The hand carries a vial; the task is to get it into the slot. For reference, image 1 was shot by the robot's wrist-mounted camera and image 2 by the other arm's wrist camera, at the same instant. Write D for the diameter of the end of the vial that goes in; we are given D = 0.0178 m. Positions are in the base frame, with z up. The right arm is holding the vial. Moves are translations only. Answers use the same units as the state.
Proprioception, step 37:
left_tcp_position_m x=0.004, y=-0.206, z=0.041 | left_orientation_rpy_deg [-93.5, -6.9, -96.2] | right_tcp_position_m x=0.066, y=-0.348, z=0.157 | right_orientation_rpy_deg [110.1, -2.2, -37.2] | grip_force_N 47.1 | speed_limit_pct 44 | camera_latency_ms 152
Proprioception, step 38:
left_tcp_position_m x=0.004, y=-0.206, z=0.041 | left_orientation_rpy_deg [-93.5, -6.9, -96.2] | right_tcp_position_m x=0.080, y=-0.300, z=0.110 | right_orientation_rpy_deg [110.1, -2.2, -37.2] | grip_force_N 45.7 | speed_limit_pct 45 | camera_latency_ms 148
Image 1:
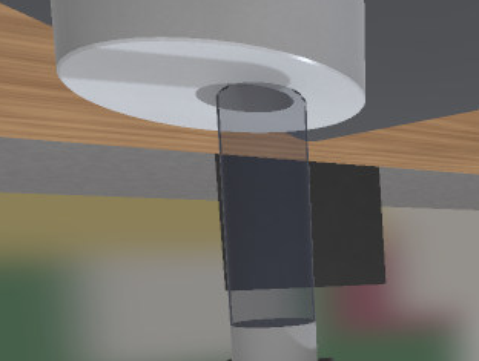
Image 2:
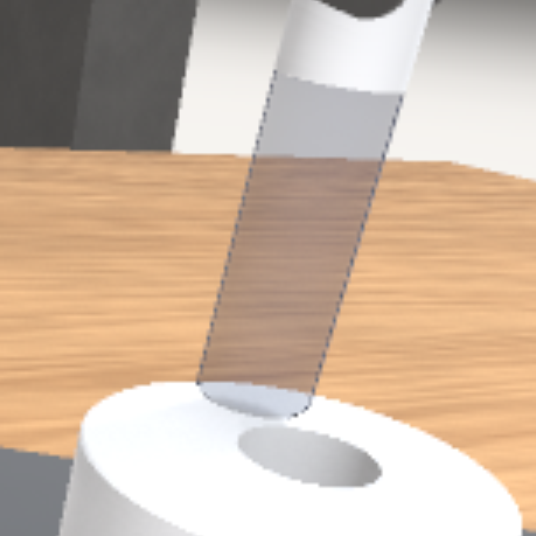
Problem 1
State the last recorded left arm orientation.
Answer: [-93.5, -6.9, -96.2]
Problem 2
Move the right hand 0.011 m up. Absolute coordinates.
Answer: x=0.080, y=-0.300, z=0.121
